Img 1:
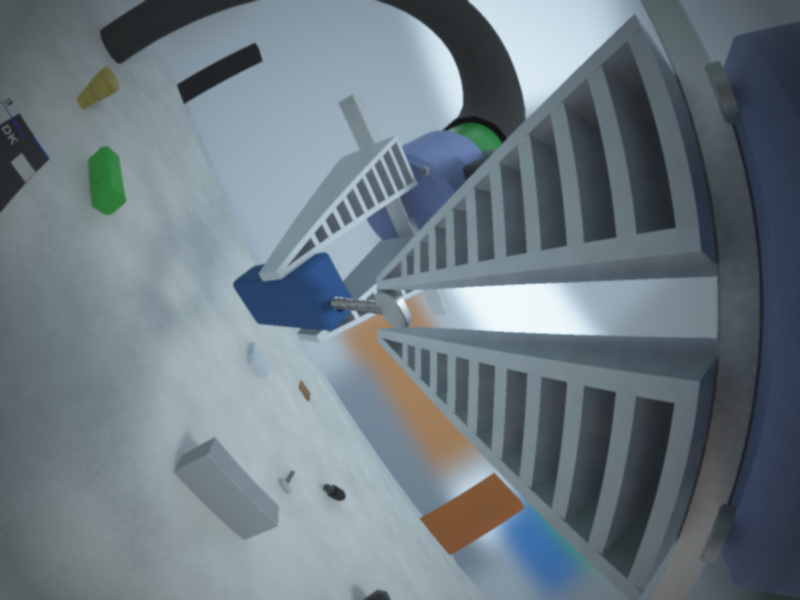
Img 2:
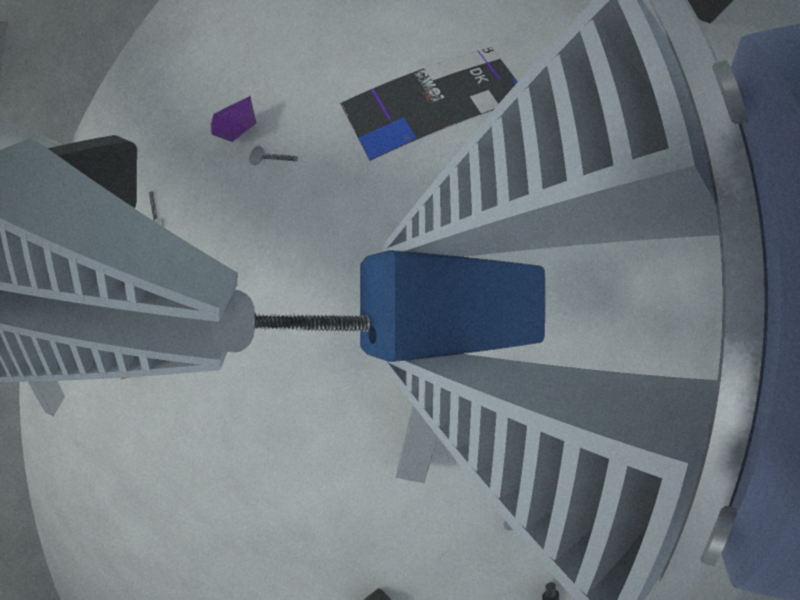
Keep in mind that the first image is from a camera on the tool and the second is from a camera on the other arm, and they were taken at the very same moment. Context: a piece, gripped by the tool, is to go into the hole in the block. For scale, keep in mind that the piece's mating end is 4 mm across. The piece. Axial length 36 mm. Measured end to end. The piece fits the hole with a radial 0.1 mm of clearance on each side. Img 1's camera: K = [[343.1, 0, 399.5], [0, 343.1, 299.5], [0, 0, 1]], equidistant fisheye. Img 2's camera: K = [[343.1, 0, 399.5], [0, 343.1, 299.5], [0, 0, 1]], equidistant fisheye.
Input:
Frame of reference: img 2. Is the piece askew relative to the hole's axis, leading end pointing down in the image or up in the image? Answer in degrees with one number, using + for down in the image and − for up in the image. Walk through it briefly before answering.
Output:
Leading end at (368, 323)
30 mm back along its center line: (238, 320)
If it were straight, that would be at (238, 327)
The difference has a component of 6.6 px up in the image
At about 4.69 px/mm, that's 6.6 / 4.69 = 1.4 mm
Its rear end leans asin(1.4 / 30) = 3° that way, so its leading end points down in the image
Final answer: 3

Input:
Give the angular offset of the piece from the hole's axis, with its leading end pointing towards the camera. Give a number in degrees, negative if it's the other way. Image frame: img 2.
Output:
9

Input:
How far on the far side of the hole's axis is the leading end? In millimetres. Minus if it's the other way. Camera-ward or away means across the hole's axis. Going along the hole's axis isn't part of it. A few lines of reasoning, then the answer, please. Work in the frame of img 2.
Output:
Img 2: leading end at (368, 323), hole at (372, 335)
Img 1: leading end at (335, 302), hole at (339, 306)
Let g be the gap along the axis, d the offset away from img 2's camera, and s the offset downward in img 2
s ≈ -2.8 mm
In img 2 it looks 0.8 mm out along the axis: 0.9 g + 0.44 d + 0.01 s = 0.8
In img 1 it looks -1.7 mm out along the axis: 0.65 g - 0.56 d + 0.51 s = -1.7
Solving: g = 0.4 mm, d = 1.0 mm
Final answer: 1.0

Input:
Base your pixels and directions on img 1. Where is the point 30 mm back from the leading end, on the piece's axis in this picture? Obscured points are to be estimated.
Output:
(390, 309)

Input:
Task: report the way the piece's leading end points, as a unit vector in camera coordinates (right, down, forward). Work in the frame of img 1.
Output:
[-0.67, -0.06, 0.74]

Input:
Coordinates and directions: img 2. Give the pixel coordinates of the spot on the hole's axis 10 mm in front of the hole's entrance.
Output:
(331, 337)

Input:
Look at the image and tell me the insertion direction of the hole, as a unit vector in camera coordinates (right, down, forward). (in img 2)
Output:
[0.86, 0.00, 0.51]

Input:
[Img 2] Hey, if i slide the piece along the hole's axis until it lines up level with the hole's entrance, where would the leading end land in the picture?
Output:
(369, 323)

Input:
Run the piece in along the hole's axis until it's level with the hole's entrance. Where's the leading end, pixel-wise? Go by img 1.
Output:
(334, 302)

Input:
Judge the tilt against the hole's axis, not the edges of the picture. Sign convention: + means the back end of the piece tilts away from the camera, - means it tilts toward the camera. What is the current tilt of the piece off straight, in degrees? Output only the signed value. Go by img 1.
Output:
-8

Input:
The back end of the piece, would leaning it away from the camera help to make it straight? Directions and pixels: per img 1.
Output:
Yes
